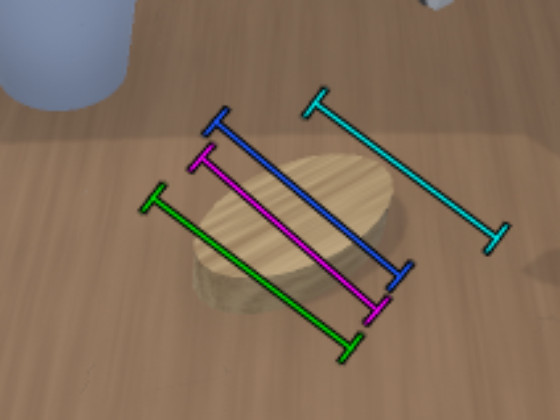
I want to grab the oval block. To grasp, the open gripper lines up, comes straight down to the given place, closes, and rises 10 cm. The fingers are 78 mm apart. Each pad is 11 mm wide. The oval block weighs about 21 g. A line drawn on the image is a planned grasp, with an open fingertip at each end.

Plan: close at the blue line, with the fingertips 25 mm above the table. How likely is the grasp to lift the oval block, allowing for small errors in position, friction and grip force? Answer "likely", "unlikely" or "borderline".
unlikely
